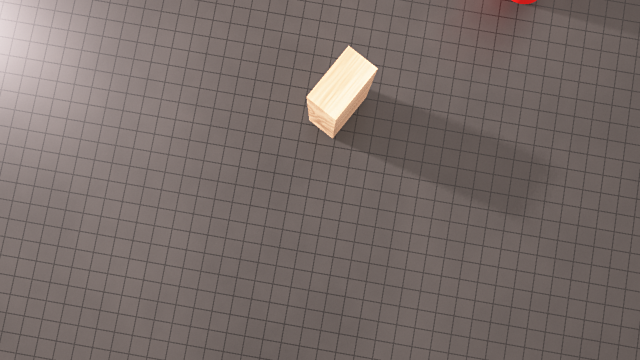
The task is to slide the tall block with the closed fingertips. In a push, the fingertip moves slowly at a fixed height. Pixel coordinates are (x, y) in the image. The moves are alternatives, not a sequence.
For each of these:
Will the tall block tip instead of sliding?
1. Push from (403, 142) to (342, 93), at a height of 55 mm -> Yes.
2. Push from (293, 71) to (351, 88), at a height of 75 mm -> Yes.
